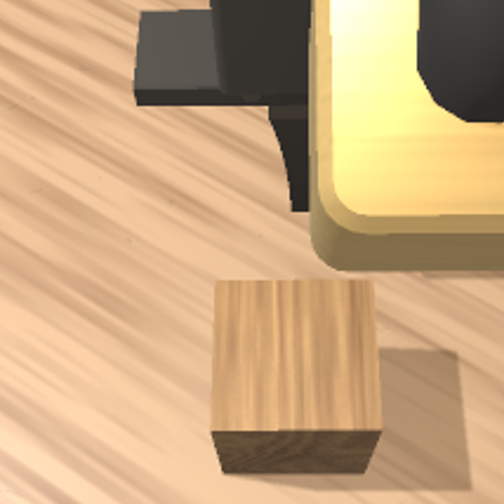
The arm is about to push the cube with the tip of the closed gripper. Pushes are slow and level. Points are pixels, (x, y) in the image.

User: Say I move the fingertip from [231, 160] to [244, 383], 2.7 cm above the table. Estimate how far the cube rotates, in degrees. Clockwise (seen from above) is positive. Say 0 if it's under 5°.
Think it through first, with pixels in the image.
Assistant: In the image, it goes mostly down.
The center of mass is at [293, 382]. Projected to the push's height, it's at [294, 370].
The push's line passes left of the center of mass.
Pushing down, left of the center of mass, turns it counterclockwise.
Answer: -25
